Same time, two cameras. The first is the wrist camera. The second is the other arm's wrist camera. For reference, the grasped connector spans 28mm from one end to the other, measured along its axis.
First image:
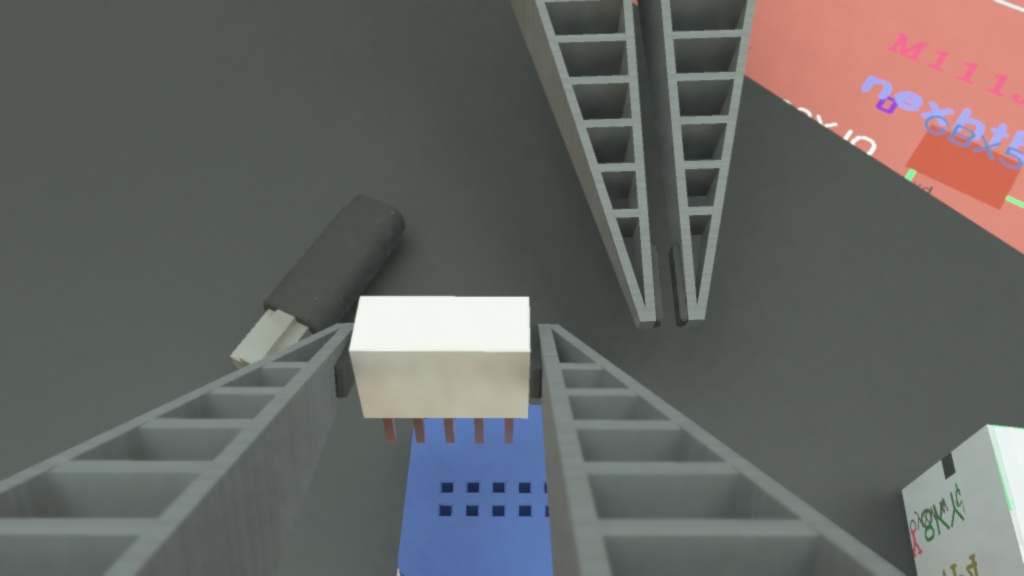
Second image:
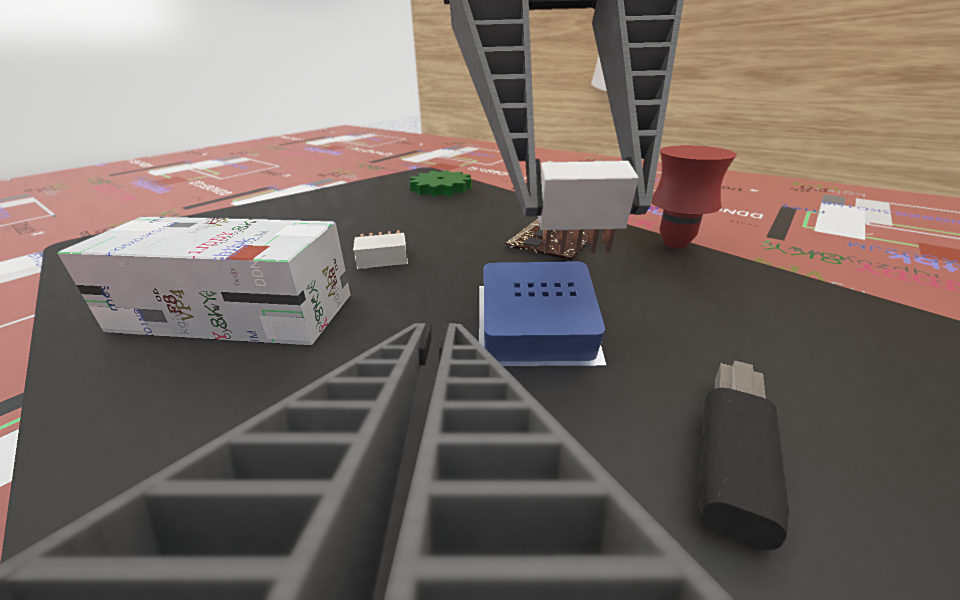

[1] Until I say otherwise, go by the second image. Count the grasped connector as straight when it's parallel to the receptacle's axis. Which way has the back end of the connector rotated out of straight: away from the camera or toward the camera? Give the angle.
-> Away from the camera, 2°
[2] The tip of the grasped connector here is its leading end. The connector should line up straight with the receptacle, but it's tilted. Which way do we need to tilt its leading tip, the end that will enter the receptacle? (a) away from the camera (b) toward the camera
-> a
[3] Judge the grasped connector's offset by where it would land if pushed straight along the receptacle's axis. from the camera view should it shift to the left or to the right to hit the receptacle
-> to the left
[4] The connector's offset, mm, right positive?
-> 8.5 mm
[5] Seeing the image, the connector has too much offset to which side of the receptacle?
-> The right
